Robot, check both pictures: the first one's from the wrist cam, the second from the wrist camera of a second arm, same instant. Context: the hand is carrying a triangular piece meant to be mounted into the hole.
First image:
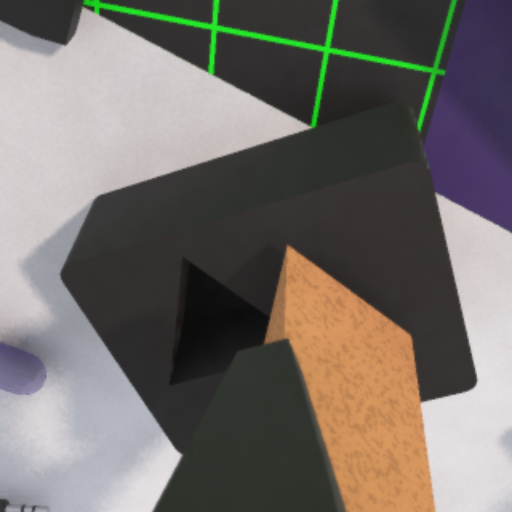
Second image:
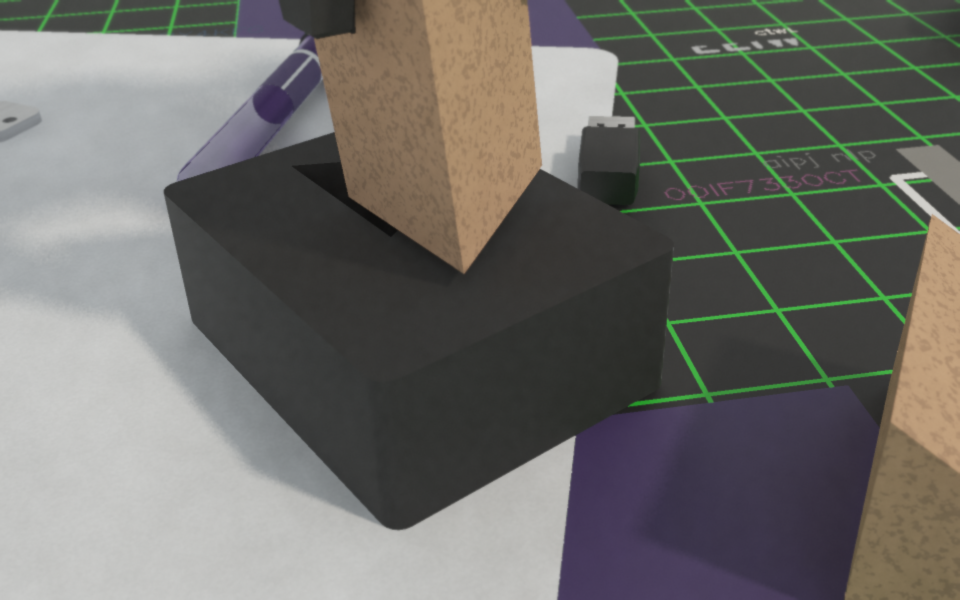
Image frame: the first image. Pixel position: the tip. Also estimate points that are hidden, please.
(319, 320)

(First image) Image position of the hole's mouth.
(222, 333)

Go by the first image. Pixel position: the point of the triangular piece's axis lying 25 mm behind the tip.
(320, 412)

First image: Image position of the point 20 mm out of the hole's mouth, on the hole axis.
(213, 396)

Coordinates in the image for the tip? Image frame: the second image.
(451, 208)

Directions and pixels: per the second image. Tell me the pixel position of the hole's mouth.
(385, 182)

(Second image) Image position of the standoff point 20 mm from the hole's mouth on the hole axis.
(376, 81)

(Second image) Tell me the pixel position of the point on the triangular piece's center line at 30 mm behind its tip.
(425, 41)

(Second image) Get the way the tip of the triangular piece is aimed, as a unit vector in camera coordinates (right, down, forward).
[0.12, 0.81, 0.58]

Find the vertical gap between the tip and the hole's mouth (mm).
3.8 mm

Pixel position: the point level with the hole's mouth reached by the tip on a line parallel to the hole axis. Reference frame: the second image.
(452, 228)

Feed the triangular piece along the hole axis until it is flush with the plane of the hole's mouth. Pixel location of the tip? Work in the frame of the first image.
(319, 309)

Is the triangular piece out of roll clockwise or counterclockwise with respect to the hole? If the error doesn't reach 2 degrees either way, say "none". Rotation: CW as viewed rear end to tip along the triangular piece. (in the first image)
none

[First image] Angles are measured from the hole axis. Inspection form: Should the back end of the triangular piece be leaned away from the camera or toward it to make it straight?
The back end should be leaned 6° toward the camera.

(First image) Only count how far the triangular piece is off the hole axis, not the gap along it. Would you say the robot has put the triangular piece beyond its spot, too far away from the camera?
No

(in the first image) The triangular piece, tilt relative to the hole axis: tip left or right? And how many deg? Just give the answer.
0 degrees

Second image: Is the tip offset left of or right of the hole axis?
Right
